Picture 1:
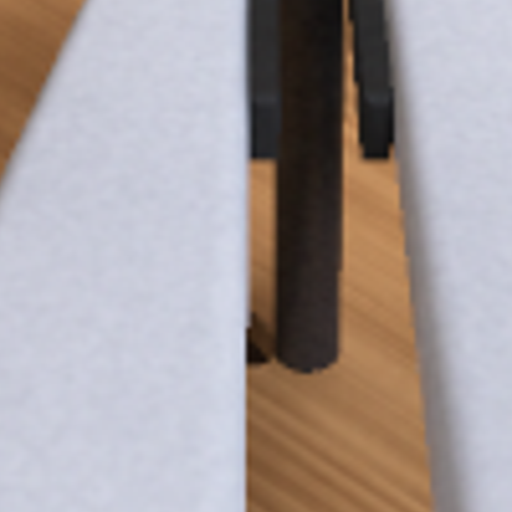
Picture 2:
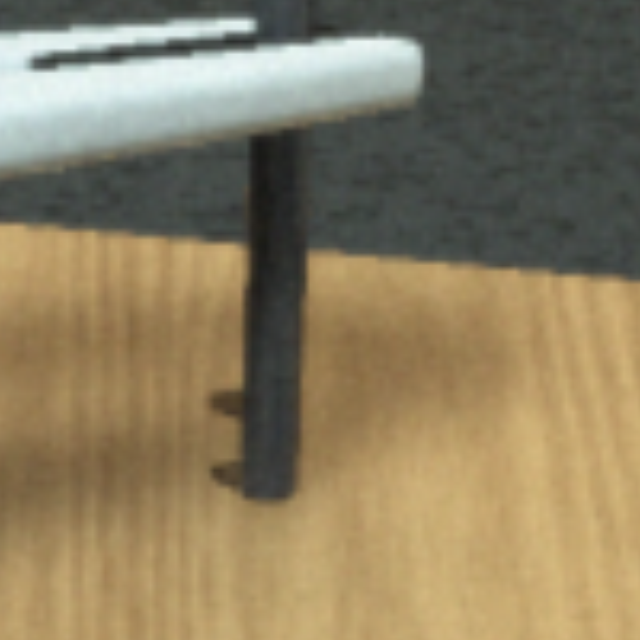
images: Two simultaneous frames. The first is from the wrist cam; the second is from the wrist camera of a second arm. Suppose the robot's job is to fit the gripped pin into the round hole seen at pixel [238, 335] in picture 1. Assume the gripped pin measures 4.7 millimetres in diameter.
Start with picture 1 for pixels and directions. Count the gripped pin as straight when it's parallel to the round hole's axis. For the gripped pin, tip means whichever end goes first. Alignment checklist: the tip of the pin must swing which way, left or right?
left

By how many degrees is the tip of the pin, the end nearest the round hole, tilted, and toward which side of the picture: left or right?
15° to the right

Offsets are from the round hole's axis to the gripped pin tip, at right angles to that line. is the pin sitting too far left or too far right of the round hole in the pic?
too far right
